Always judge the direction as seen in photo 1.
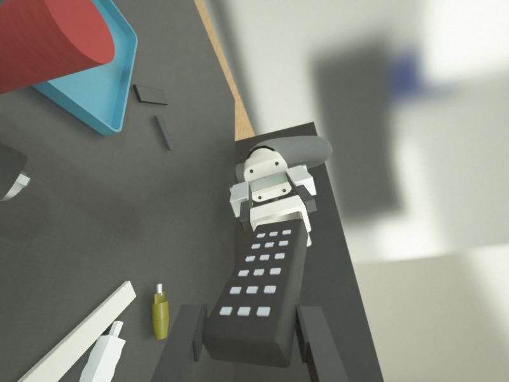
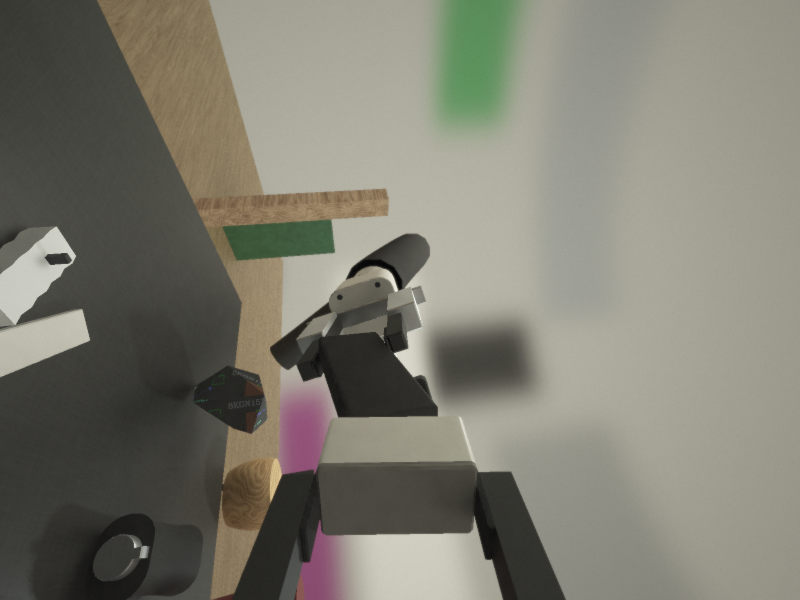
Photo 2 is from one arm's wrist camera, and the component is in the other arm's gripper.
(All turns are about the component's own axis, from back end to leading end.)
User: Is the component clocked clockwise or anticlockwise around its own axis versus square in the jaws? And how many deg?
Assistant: Anticlockwise, 21°
